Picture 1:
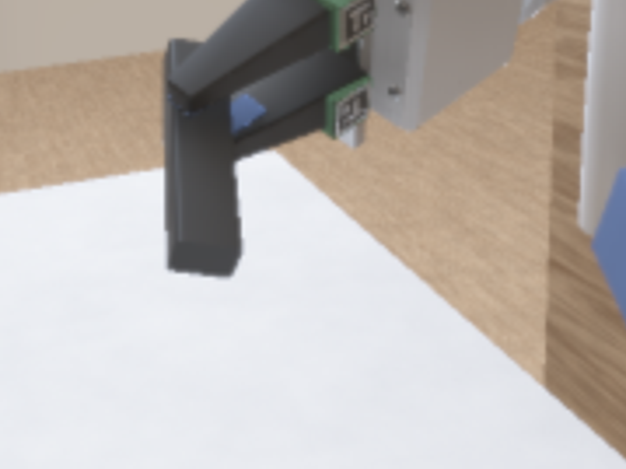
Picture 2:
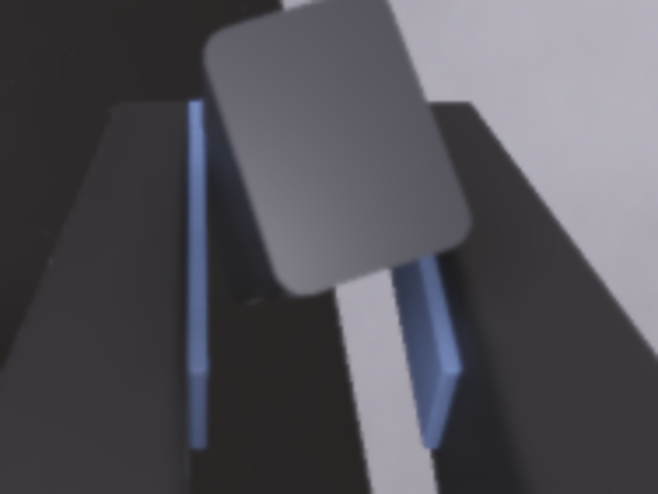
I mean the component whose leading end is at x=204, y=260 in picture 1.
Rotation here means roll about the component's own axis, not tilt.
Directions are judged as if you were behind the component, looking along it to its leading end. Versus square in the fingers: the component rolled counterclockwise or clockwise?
counterclockwise

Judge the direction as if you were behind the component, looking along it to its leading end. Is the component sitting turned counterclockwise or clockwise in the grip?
counterclockwise

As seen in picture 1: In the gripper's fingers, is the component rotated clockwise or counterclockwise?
clockwise
